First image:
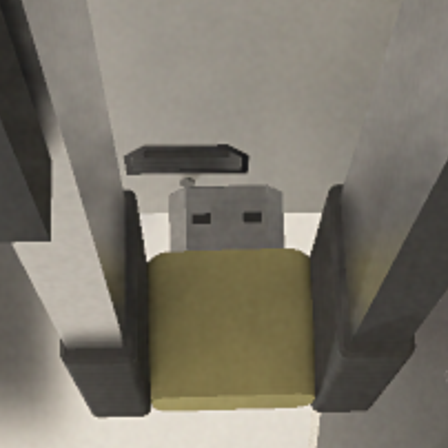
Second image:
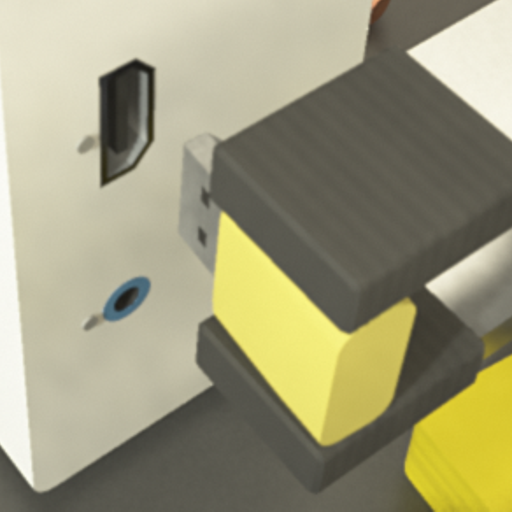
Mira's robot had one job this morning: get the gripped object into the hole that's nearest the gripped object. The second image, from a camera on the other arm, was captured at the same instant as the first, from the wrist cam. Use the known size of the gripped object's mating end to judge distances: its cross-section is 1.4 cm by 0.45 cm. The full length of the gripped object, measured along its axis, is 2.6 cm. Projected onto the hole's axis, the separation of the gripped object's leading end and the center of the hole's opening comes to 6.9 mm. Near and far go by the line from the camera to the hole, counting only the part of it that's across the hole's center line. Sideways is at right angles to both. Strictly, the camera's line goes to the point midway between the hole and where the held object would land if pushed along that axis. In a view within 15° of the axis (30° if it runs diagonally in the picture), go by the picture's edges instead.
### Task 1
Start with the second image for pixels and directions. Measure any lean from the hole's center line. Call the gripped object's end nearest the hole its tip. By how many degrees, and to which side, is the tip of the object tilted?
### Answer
4.1° to the right
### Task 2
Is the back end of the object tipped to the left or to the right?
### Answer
left
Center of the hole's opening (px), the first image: (186,159)
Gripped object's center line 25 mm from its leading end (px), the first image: (232,391)
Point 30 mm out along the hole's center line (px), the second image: (332,326)
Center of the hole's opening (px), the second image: (127,119)
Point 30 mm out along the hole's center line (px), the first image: (186,381)
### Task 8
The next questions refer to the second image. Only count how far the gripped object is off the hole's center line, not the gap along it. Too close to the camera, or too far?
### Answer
Too far.
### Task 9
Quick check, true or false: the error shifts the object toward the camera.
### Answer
False
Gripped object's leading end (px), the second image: (198,178)
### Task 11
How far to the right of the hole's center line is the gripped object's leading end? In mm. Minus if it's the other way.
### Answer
0.9
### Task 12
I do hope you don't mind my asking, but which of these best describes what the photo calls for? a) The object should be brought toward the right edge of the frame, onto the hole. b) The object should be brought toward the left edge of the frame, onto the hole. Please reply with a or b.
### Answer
b
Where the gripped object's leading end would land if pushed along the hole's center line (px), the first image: (224,143)
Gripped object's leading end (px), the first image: (225,193)
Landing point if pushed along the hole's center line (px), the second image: (155,136)
